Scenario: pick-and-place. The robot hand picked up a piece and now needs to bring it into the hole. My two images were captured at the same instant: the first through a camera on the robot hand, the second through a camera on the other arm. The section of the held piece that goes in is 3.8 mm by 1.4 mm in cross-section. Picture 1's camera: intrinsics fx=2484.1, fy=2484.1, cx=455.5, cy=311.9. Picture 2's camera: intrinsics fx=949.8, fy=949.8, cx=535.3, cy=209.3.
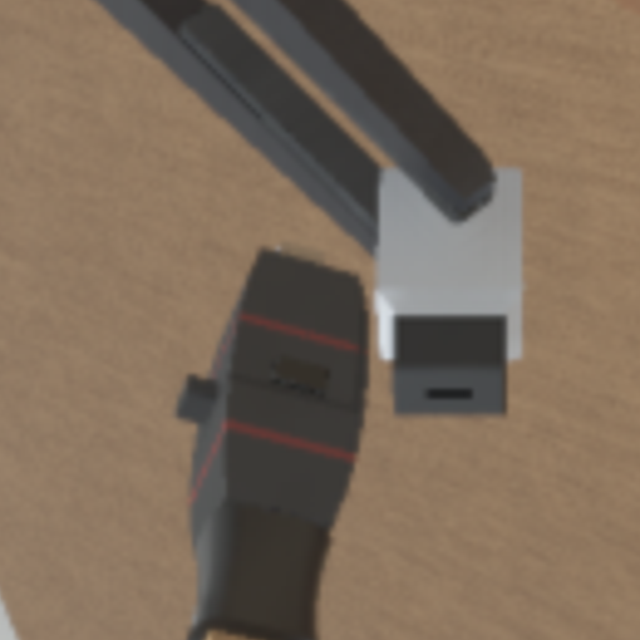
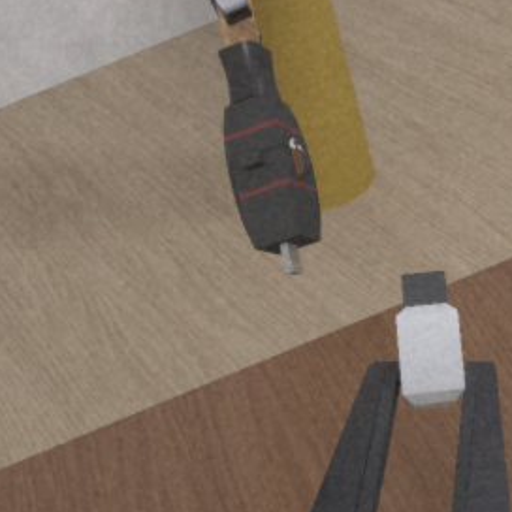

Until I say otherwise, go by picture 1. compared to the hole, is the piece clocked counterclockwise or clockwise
clockwise
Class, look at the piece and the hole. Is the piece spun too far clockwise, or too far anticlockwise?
clockwise
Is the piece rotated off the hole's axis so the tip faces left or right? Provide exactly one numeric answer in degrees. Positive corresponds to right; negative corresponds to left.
+2
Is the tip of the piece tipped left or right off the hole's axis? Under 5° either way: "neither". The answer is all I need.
neither
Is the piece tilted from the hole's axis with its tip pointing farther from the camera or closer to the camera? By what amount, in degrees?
9° farther
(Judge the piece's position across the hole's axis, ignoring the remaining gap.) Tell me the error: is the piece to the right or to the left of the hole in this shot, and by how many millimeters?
To the left, 14 millimeters
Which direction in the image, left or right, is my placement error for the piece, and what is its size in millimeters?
Left, 14 mm
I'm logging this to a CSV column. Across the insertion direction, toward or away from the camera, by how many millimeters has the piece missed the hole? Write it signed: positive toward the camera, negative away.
21
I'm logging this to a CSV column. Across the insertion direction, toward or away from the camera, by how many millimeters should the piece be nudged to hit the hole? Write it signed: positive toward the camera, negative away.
-21
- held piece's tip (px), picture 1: x=300, y=251
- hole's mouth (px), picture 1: x=449, y=394
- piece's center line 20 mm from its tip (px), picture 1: x=279, y=425
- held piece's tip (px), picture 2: x=294, y=273
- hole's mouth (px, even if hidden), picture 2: x=422, y=278
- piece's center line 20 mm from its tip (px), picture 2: x=271, y=167
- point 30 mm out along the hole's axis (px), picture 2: x=409, y=131
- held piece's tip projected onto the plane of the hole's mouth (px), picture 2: x=295, y=275
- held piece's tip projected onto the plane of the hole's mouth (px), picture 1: x=300, y=247
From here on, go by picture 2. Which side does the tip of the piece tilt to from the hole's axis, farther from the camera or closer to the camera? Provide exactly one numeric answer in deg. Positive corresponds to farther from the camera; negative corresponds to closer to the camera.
+1
